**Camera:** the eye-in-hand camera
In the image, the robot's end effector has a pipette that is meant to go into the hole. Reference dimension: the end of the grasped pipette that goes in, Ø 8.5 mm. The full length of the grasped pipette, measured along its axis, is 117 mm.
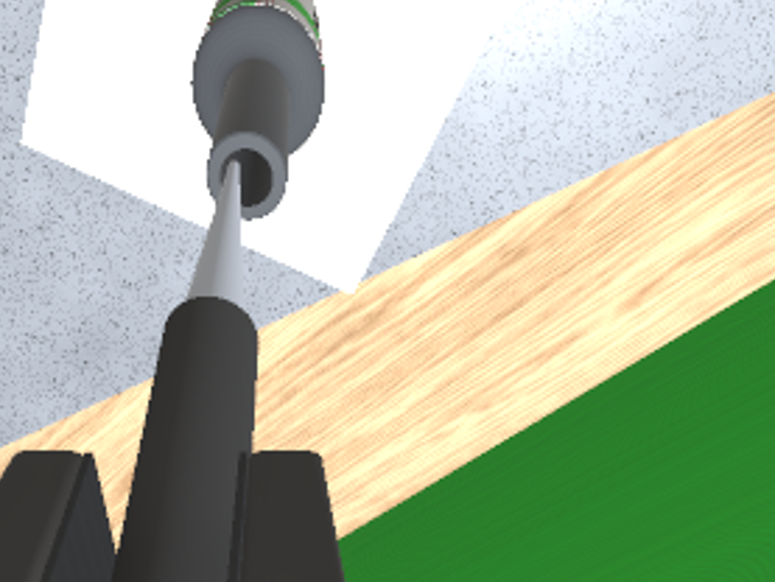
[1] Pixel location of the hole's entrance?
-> (246, 178)

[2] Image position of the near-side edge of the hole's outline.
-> (251, 149)

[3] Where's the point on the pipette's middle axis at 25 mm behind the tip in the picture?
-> (225, 233)

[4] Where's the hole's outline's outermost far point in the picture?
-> (242, 206)

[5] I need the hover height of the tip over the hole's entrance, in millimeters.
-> 7.2 mm

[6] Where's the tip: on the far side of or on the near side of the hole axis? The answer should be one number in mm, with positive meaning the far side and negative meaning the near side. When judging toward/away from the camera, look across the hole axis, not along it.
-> -3.8

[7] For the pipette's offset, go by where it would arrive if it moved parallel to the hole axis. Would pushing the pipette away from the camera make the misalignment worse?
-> No

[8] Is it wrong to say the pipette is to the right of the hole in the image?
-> Yes

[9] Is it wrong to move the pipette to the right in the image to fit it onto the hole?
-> No

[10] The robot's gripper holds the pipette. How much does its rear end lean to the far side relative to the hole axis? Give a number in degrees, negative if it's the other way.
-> 3

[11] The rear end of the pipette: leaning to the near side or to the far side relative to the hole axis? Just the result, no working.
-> Far side
